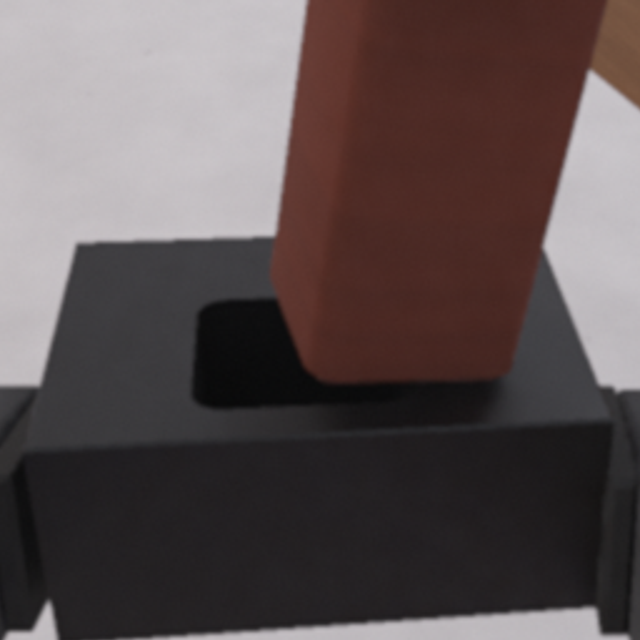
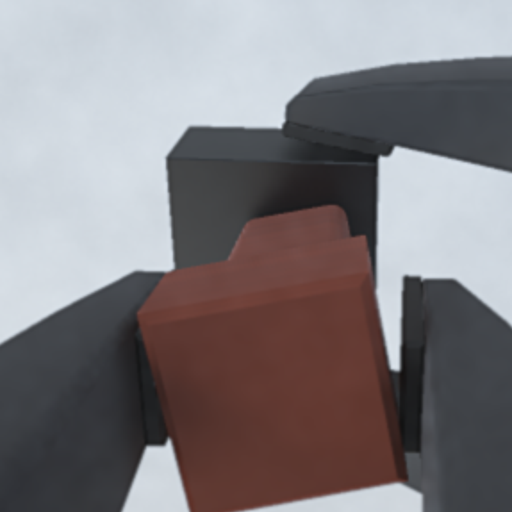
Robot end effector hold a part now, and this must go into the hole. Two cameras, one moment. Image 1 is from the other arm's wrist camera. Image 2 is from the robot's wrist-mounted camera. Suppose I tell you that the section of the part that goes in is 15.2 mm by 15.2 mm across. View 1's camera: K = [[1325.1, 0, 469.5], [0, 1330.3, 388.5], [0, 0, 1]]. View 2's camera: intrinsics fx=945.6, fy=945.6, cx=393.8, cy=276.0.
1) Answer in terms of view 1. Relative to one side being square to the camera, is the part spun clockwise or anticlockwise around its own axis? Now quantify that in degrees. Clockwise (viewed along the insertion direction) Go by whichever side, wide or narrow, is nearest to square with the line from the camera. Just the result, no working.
Anticlockwise, 22°
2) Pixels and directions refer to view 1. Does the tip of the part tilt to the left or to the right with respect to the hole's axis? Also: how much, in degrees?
Left, 10°
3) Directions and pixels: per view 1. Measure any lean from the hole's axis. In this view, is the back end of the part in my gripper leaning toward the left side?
No
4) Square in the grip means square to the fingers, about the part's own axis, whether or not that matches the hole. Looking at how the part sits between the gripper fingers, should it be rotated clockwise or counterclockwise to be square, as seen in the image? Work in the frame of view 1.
Clockwise
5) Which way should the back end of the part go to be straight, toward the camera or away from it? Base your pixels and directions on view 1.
Away from the camera, by 2°.
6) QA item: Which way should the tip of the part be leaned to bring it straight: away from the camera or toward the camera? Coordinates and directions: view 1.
The tip should be leaned 2° toward the camera.
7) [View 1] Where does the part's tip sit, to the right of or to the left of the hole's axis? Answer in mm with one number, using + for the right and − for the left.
6.2
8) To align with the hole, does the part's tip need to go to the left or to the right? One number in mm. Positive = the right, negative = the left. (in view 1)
-6.2
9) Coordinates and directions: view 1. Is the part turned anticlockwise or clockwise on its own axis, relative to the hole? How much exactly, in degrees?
Anticlockwise, 11°
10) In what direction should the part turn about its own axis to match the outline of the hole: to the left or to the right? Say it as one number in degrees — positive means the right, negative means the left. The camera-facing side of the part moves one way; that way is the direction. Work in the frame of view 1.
-11
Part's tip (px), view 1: (386, 329)
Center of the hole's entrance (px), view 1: (302, 347)
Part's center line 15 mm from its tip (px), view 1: (423, 140)
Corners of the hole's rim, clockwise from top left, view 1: (197, 300), (399, 292), (419, 400), (189, 411)
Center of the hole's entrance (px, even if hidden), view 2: (300, 293)
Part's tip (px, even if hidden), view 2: (302, 260)
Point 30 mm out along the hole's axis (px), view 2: (277, 399)
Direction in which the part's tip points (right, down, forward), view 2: [-0.05, -0.26, 0.96]
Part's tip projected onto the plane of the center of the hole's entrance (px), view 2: (303, 256)
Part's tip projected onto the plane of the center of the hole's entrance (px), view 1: (386, 348)
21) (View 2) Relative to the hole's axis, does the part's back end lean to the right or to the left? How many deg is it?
Right, 1°
